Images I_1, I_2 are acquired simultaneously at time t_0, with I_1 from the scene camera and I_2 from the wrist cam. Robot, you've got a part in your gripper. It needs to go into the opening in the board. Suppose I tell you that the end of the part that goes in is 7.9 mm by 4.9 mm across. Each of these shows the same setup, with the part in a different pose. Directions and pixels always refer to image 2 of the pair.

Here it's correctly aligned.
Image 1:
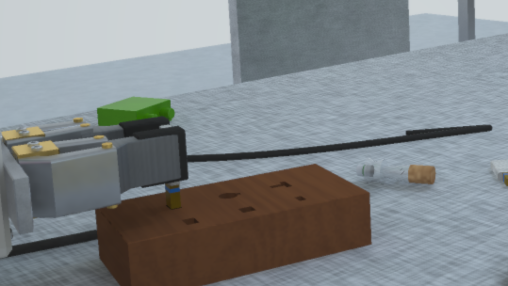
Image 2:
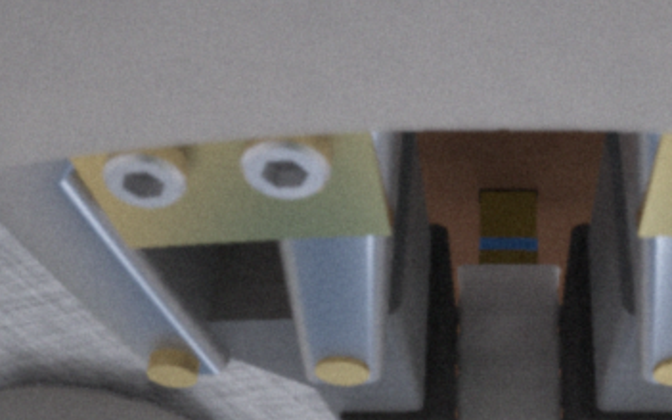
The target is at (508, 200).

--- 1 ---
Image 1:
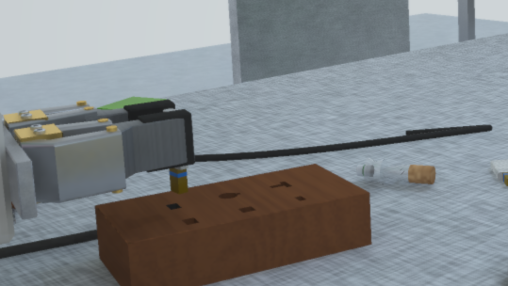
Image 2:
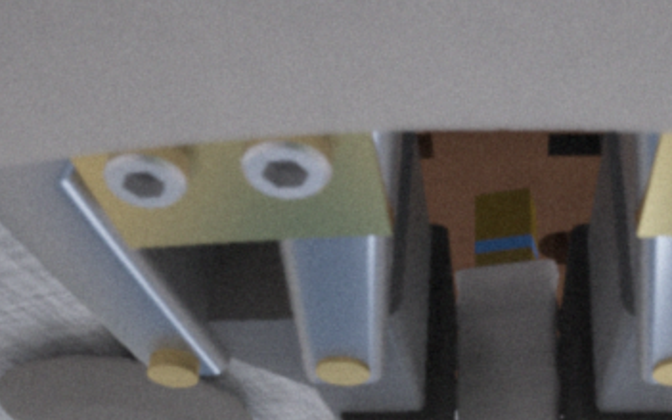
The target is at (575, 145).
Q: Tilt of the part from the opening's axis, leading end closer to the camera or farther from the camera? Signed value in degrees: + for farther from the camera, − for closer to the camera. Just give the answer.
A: 0

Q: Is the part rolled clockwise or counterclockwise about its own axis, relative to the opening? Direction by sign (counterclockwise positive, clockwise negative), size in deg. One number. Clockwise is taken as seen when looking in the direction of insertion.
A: 12

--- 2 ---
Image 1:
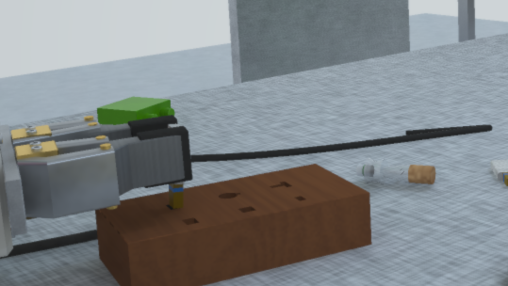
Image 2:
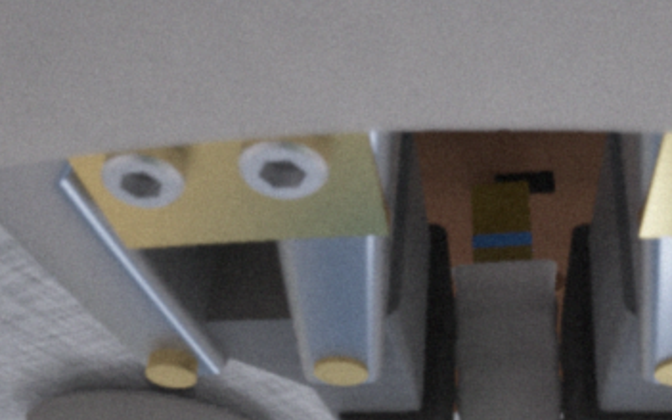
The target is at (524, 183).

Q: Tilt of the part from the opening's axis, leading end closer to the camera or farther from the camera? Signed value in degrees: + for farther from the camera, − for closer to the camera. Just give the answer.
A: -4

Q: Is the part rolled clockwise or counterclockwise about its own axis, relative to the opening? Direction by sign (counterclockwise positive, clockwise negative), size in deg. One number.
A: -2

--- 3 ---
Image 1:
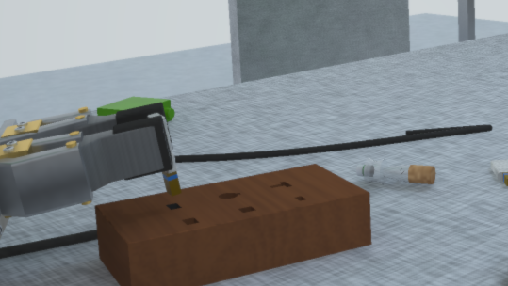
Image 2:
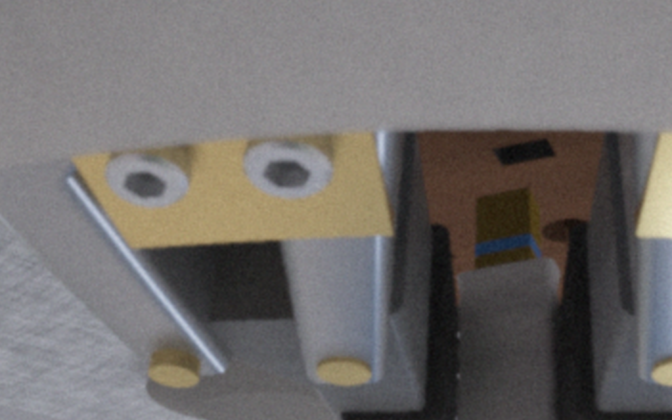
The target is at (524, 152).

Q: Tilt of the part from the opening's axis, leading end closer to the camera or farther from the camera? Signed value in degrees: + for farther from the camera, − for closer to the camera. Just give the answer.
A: 8

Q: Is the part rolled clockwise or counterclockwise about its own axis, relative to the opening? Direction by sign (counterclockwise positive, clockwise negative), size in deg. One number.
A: 2

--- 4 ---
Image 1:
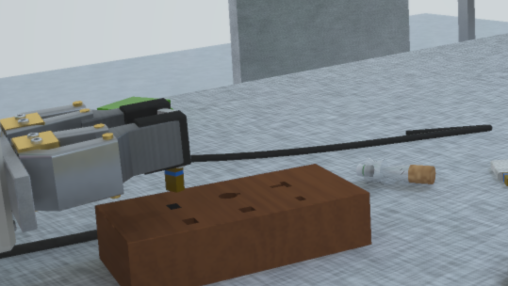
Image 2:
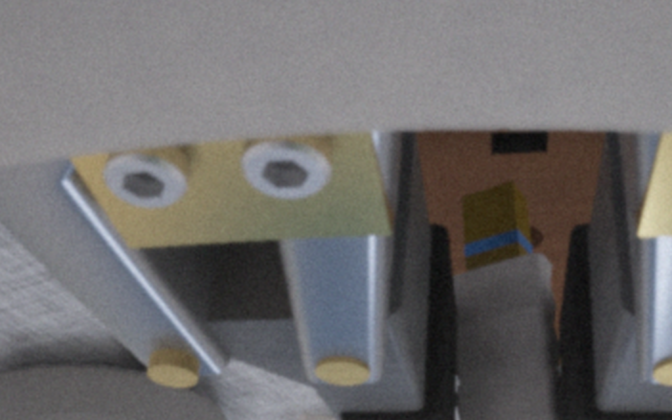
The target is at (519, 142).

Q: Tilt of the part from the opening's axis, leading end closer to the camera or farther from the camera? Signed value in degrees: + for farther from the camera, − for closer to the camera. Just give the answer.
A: 0

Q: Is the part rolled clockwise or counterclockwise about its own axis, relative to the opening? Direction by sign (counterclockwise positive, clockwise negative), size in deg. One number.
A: 25
